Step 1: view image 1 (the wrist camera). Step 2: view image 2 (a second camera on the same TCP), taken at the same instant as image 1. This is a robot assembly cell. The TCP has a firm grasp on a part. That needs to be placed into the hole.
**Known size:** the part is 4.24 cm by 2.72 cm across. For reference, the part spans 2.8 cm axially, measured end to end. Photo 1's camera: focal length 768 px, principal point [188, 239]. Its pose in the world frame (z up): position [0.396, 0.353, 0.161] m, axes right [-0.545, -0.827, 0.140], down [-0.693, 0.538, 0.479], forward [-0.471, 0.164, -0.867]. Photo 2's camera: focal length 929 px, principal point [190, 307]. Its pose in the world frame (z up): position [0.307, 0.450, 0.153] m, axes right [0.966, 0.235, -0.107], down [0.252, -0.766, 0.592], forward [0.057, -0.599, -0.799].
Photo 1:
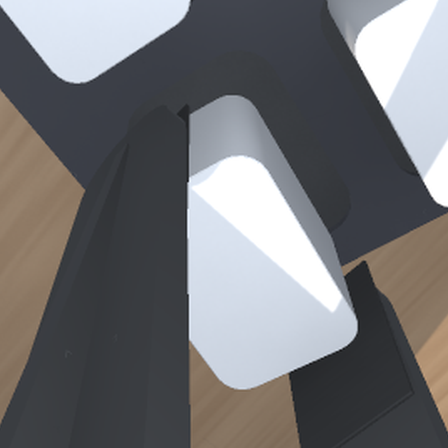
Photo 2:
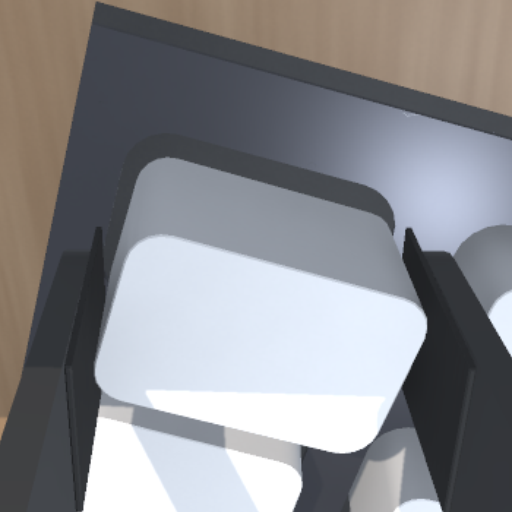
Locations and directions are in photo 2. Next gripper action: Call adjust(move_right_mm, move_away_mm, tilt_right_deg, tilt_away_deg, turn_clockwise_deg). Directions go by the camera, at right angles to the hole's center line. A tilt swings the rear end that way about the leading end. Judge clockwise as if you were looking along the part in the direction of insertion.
adjust(-0.8, 3.0, -4, -1, -2)

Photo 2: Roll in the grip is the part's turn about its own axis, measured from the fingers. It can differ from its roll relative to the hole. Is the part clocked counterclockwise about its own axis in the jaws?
no
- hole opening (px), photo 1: [242, 170]
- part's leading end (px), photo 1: [234, 206]
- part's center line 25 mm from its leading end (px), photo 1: [240, 274]
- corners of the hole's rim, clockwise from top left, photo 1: [111, 123], [252, 34], [364, 214], [234, 282]
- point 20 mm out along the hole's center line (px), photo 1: [251, 221]
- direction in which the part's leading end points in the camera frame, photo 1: [0.01, -0.50, 0.87]
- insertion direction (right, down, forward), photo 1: [-0.02, -0.55, 0.83]
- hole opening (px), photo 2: [244, 246]
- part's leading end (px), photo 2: [248, 259]
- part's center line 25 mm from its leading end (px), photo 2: [256, 340]
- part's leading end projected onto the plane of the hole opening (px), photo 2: [249, 230]
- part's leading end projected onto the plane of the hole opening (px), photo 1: [230, 177]
